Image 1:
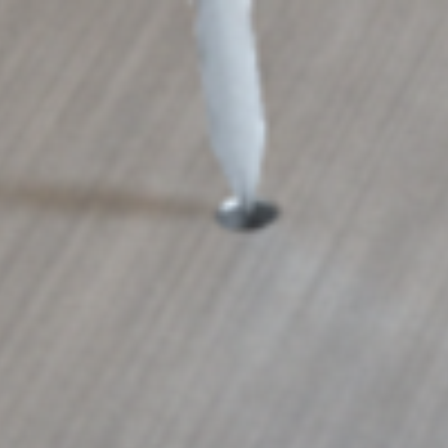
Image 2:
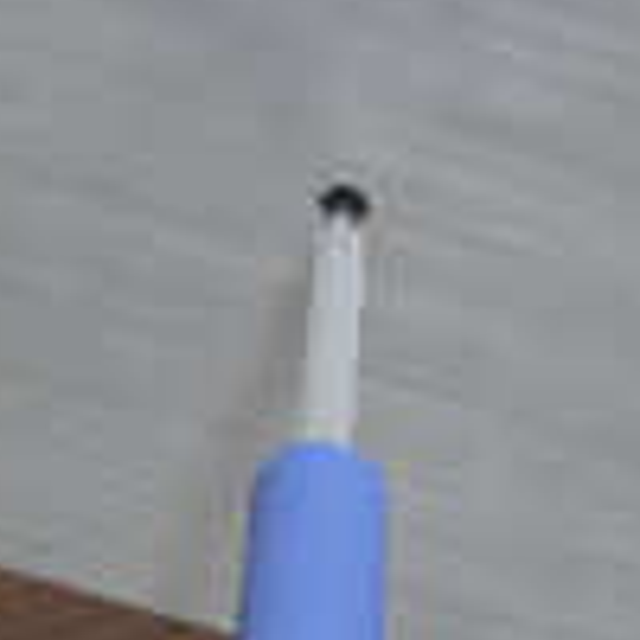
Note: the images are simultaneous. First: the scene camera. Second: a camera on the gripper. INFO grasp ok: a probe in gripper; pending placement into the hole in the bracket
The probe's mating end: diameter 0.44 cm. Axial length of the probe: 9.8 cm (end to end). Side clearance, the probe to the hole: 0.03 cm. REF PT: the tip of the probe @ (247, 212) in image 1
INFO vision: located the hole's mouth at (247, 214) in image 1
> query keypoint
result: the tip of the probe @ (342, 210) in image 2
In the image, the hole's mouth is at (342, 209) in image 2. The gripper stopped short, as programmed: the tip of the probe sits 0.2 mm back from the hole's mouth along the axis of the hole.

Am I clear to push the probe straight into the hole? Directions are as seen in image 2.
Yes. It's lined up and straight, so push it straight in.
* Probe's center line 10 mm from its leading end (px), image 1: (232, 99)
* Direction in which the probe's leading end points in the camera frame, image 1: [0.06, 0.73, 0.68]
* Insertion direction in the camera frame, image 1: [0.06, 0.73, 0.68]
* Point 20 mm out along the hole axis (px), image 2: (332, 342)
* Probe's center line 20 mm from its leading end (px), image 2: (332, 344)
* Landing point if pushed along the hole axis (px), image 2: (342, 209)
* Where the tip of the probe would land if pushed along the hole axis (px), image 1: (247, 214)
